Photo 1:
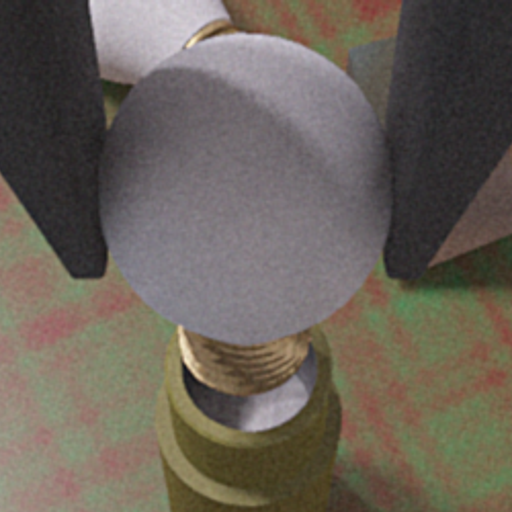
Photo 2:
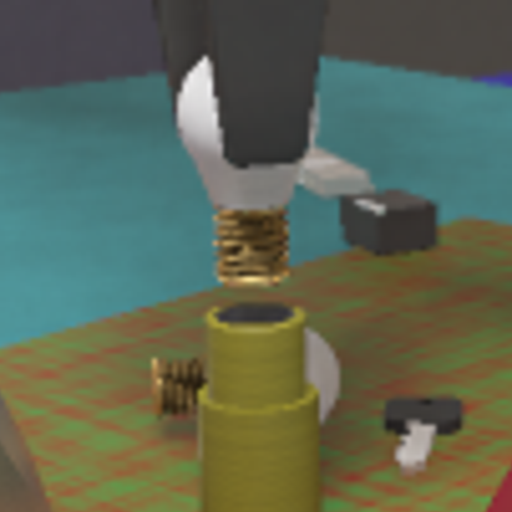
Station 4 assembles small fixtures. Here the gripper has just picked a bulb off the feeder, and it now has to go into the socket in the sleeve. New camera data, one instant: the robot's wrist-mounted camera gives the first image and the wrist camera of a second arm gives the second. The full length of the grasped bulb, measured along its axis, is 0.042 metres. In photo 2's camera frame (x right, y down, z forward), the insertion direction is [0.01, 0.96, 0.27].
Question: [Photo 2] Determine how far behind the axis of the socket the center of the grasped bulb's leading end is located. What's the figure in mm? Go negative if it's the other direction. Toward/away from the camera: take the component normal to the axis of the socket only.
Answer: 0

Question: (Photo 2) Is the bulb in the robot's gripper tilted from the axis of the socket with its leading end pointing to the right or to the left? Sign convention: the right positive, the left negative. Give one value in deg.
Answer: 0

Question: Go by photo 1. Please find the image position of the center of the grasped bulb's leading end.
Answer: [245, 338]

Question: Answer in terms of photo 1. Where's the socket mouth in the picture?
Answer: [248, 366]

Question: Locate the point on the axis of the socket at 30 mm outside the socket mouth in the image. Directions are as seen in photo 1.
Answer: [249, 233]

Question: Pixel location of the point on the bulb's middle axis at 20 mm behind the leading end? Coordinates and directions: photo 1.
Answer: [245, 247]

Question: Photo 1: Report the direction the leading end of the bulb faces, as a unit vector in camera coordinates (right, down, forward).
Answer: [0.00, 0.26, 0.96]

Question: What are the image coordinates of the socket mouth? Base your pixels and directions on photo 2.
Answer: [255, 314]

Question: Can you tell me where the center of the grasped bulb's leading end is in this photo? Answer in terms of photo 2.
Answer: [253, 277]

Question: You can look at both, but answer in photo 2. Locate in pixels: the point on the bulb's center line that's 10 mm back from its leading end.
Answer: [251, 223]

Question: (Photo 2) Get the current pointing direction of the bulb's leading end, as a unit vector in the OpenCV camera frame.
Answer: [0.01, 0.96, 0.27]

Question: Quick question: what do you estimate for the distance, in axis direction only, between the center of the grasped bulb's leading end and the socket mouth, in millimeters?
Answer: 7 mm

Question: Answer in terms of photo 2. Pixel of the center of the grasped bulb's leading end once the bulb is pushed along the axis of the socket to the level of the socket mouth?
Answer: [254, 315]

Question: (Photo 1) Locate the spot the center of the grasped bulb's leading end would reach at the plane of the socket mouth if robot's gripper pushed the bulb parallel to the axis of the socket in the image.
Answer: [245, 365]
